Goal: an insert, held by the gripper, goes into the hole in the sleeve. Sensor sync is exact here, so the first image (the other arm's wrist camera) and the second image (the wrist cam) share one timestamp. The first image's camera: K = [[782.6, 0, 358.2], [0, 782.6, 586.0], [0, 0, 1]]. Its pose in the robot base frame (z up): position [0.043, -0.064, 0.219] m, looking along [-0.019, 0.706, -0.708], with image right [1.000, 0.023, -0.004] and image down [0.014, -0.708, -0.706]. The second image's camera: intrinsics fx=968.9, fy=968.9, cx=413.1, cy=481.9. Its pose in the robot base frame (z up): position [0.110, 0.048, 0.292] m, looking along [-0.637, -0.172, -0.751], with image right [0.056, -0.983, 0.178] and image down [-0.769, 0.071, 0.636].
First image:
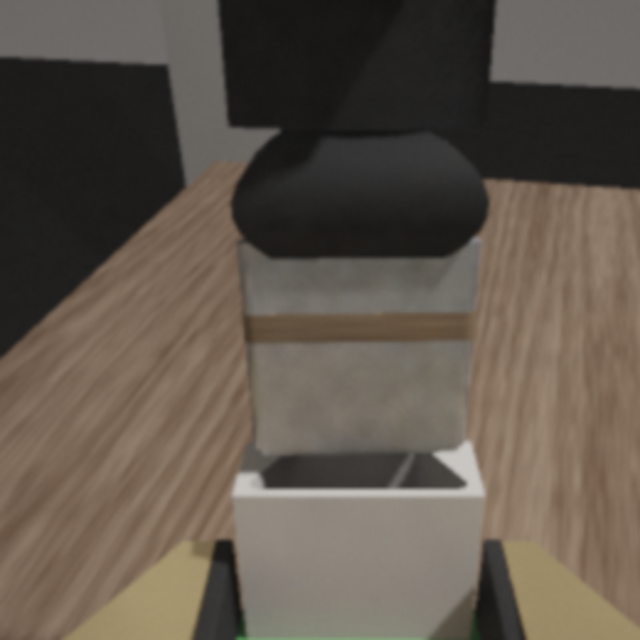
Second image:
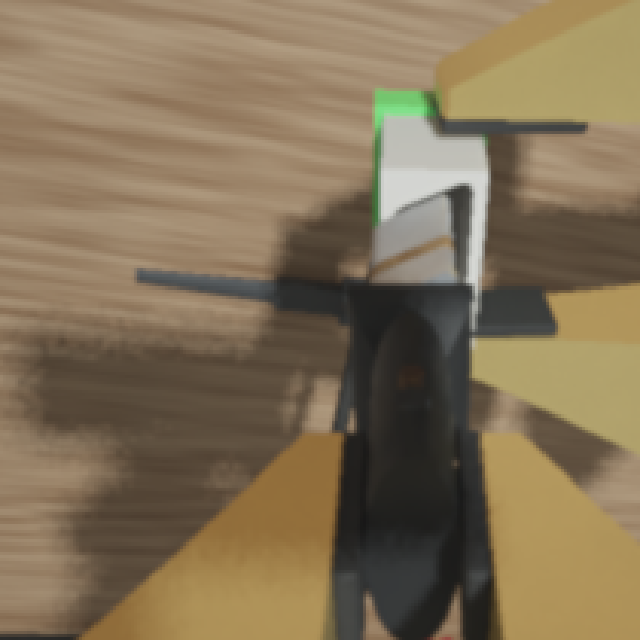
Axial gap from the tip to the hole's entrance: 3.0 mm
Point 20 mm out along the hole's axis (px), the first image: (358, 307)
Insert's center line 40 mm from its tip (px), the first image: (357, 62)
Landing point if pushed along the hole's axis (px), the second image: (410, 265)
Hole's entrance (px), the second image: (430, 266)
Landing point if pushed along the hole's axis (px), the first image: (358, 456)
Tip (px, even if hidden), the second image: (410, 274)
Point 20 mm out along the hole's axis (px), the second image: (433, 333)
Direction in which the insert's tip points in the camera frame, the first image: [0.00, 0.82, 0.58]
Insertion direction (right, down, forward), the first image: [0.00, 0.82, 0.58]
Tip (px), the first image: (358, 435)
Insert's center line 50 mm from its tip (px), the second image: (412, 486)
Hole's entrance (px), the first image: (358, 467)
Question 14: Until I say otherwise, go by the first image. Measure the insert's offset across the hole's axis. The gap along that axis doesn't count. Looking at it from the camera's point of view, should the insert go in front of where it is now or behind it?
front
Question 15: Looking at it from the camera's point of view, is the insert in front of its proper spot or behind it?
behind
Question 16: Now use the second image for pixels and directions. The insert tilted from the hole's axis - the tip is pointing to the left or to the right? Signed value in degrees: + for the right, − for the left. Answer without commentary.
0.3
